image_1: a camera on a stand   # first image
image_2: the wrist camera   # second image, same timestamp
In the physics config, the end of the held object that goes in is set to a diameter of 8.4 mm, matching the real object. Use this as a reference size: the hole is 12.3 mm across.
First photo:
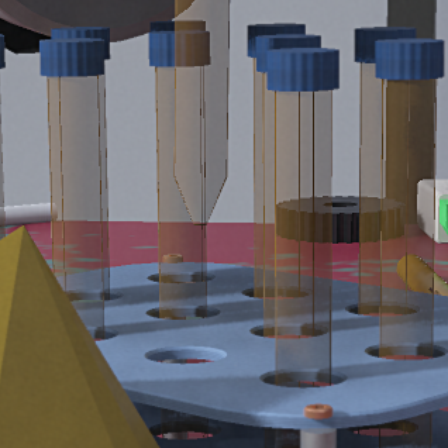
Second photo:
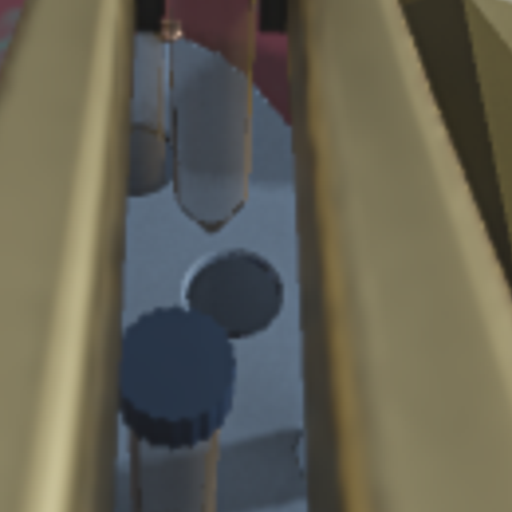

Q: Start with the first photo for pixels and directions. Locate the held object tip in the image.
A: [200, 224]
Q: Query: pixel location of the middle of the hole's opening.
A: [185, 354]
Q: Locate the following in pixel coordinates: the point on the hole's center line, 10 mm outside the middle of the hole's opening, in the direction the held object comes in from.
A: [184, 292]
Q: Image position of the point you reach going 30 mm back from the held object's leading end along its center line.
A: [202, 32]
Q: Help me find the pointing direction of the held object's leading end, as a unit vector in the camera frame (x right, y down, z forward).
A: [-0.01, 0.97, 0.23]
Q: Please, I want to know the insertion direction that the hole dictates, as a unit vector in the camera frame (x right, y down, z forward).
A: [0.02, 0.97, 0.24]
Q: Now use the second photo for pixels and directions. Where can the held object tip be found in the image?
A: [211, 226]
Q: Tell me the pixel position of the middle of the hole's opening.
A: [232, 292]
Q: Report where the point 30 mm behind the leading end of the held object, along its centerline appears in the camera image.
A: [211, 63]
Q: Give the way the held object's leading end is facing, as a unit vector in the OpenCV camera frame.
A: [0.00, 0.71, 0.71]
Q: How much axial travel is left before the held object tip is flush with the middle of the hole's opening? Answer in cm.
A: 2.03 cm
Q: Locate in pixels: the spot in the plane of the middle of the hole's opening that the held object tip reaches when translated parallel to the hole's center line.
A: [207, 313]
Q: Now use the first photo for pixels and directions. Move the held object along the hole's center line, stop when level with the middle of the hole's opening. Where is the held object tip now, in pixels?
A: [201, 349]
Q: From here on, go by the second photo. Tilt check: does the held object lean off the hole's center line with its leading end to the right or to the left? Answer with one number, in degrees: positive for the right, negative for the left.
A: 1
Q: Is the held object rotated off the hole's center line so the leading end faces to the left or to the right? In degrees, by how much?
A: Right, 1°
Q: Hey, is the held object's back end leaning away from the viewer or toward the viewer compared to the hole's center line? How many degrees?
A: 0°
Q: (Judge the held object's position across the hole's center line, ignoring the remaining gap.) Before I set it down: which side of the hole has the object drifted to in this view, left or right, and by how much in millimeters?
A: Left, 3.1 millimeters
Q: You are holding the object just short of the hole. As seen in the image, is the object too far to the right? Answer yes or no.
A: No
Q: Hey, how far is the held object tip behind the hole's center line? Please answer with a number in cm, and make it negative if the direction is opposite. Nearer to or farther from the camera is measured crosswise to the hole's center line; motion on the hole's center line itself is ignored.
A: -0.32
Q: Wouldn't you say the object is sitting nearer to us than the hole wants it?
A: Yes
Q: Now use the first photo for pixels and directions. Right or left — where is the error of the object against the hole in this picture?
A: Right
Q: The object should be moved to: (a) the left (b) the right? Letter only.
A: a
